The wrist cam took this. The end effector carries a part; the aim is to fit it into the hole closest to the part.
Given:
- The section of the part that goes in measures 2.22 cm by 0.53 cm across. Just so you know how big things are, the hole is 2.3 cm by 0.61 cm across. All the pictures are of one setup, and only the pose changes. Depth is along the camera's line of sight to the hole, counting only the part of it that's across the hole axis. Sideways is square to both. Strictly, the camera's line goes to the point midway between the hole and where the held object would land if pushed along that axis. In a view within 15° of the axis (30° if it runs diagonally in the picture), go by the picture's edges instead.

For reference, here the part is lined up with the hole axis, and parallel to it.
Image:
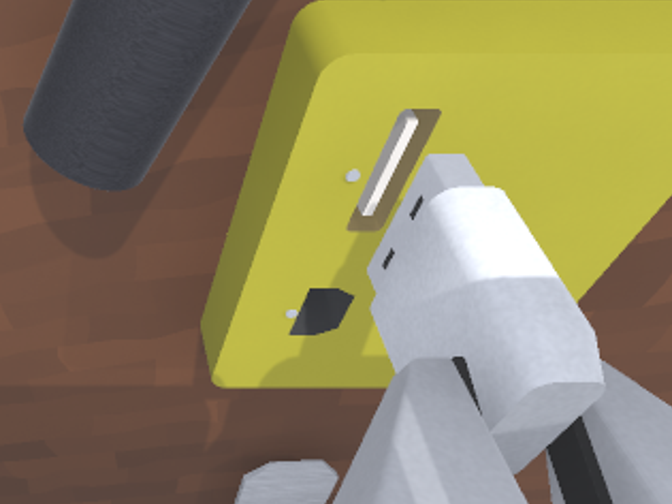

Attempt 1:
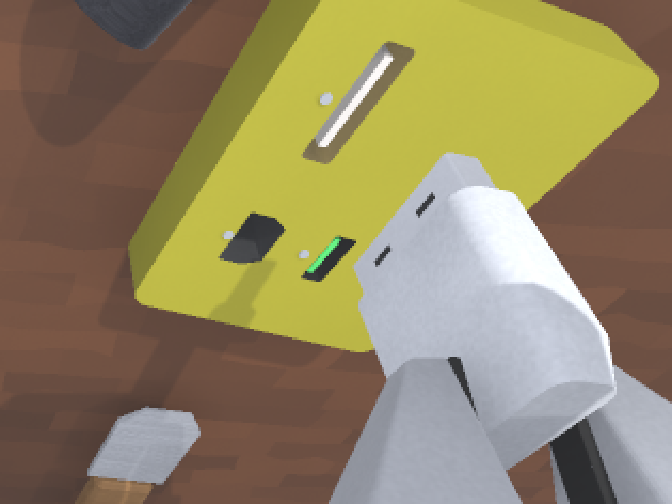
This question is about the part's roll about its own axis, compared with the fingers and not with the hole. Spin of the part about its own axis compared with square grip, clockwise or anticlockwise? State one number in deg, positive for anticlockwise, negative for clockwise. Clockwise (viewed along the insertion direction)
-12
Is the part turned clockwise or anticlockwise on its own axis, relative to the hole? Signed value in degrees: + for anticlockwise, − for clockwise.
5
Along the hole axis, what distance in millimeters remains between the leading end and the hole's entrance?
27.6 mm

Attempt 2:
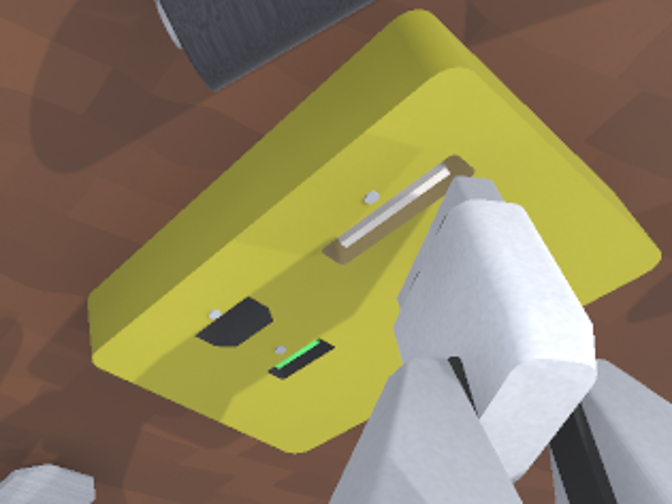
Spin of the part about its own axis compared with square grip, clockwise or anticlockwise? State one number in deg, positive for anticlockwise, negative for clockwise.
-1
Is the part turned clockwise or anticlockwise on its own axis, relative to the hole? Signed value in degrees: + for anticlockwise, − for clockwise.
34
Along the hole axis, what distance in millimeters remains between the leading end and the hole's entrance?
5.5 mm

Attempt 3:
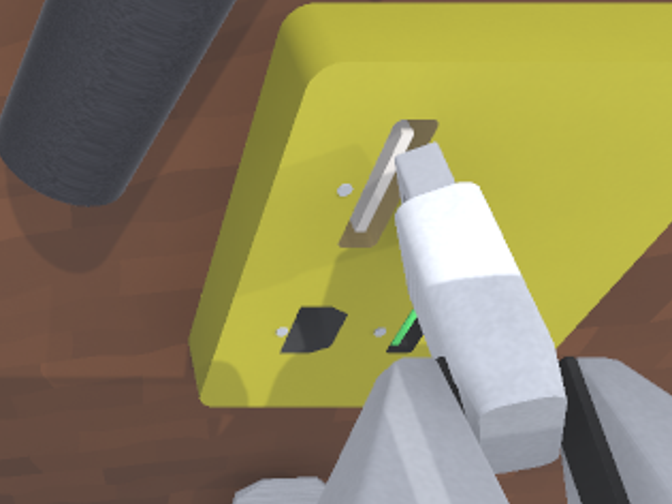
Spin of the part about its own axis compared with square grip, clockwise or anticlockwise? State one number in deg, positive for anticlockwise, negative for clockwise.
30
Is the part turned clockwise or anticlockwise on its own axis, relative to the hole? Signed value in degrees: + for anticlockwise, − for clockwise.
30
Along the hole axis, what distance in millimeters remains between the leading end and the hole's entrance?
2.7 mm

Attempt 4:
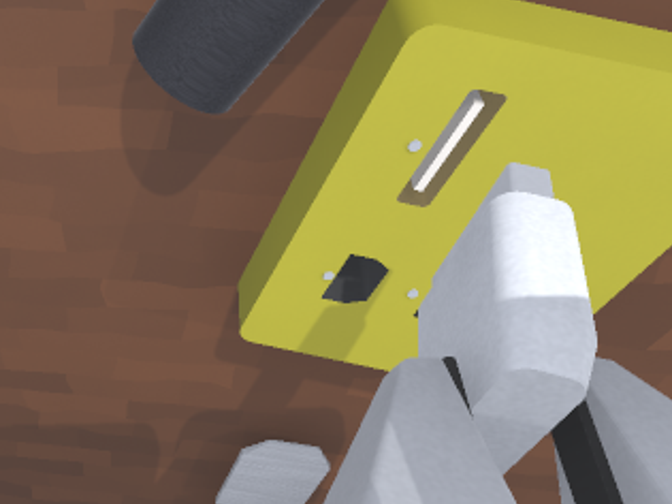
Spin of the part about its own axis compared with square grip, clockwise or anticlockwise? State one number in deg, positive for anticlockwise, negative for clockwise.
-2
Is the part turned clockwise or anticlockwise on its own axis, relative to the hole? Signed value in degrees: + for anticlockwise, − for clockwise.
5
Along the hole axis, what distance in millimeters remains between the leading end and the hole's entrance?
24.9 mm

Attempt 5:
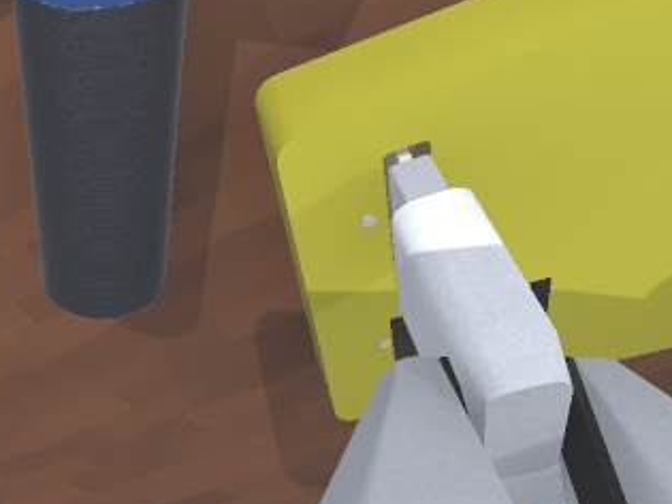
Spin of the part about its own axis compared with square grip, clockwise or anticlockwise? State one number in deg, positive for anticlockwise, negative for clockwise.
26
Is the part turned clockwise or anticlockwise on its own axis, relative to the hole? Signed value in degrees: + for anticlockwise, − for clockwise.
0
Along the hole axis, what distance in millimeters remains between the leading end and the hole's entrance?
1.9 mm
